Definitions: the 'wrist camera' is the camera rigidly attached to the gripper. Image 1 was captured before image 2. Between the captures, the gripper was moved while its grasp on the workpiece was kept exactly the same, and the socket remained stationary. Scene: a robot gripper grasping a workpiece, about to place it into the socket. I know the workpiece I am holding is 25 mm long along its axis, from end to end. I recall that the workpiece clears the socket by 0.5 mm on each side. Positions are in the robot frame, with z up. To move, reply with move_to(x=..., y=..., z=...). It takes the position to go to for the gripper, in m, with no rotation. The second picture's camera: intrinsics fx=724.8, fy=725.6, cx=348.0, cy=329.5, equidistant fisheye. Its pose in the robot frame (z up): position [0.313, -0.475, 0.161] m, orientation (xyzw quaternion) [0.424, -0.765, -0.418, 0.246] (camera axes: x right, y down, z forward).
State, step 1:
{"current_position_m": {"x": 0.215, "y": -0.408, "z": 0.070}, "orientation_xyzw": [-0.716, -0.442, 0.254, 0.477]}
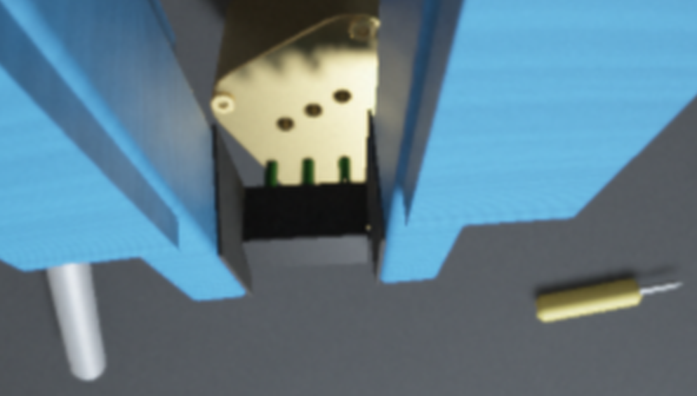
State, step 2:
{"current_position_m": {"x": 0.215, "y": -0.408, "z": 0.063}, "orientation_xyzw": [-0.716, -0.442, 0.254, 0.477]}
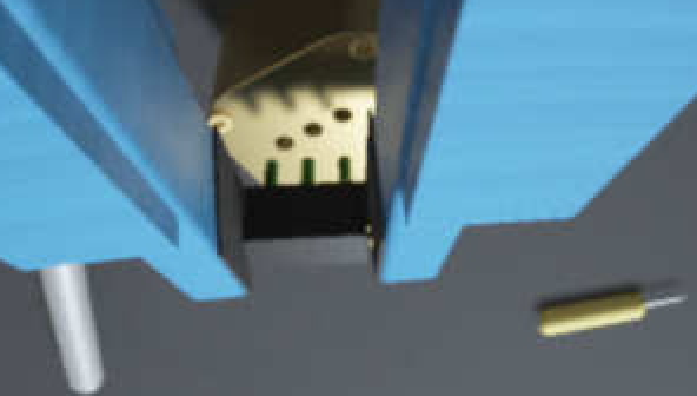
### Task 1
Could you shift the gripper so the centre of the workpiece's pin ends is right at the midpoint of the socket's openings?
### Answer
move_to(x=0.215, y=-0.409, z=0.053)
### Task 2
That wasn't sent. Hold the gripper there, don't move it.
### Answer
move_to(x=0.215, y=-0.408, z=0.063)
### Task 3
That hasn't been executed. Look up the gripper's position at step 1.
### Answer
{"x": 0.215, "y": -0.408, "z": 0.070}
